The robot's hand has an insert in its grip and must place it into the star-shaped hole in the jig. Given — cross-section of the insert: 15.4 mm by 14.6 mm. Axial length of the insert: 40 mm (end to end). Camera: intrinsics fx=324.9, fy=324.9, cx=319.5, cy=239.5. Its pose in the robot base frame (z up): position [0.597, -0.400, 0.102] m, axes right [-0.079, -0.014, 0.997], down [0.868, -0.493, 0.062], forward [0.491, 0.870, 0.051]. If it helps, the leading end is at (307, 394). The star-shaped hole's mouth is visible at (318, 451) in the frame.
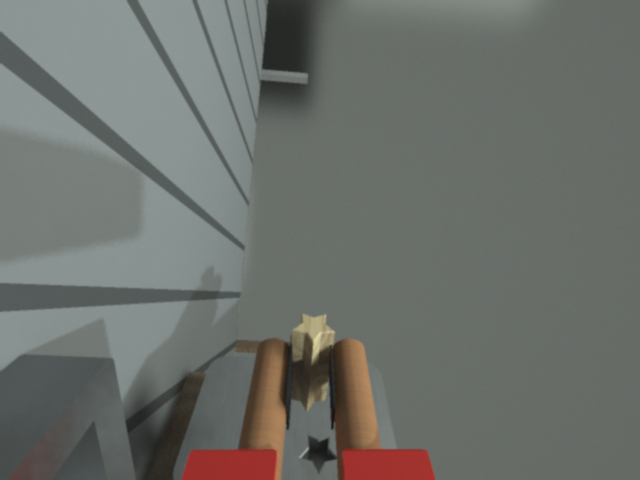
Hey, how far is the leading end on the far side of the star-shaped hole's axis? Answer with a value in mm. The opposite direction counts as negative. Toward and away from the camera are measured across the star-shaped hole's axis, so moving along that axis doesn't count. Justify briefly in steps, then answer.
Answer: Leading end at (307, 394), star-shaped hole at (318, 451)
Gap along the axis ≈ 33.6 mm
Pushed straight in, it lands at (303, 439)
Its miss has a component of 9.5 px to the far side
Scale that way ≈ 2.23 px/mm
Offset = 9.5 / 2.23 = 4.3 mm
=> 4.3
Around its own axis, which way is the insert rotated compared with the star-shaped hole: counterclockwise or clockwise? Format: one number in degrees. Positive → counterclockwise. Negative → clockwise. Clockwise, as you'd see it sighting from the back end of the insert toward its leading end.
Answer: 0
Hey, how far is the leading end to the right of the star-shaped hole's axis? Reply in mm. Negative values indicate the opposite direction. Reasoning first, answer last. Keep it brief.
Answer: Leading end at (307, 394), star-shaped hole at (318, 451)
Gap along the axis ≈ 33.6 mm
Pushed straight in, it lands at (303, 439)
Its miss has a component of 16.9 px left
Scale that way ≈ 2.14 px/mm
Offset = 16.9 / 2.14 = 7.9 mm
=> -7.9
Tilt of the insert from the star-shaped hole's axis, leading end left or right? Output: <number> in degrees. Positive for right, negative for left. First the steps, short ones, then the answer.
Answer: Leading end at (307, 394)
30 mm back along its center line: (311, 344)
If it were straight, that would be at (311, 344)
The difference has a component of 0.1 px left
At about 2.65 px/mm, that's 0.1 / 2.65 = 0.0 mm
Its back end leans asin(0.0 / 30) = 0° that way
=> 0
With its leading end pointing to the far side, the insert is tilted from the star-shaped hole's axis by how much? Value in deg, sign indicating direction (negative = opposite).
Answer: 0
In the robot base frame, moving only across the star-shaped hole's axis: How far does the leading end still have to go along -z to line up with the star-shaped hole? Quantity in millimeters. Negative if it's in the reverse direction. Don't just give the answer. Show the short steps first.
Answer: Move right ≈ 7.9 mm, along [0.00, -0.11, 0.99]
Move to the far side ≈ -4.3 mm, along [0.00, 0.99, 0.11]
z: 7.9 × 0.99 + -4.3 × 0.11 = 7.3 mm
=> -7.3
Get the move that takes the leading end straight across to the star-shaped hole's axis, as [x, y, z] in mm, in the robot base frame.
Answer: [0.0, -5.1, 7.4]
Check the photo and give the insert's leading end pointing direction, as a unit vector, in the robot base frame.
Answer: [1.00, 0.00, 0.00]
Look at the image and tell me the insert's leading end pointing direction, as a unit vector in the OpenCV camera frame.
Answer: [-0.08, 0.87, 0.49]
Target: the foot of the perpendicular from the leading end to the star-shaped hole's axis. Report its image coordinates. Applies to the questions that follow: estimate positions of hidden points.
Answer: (324, 406)
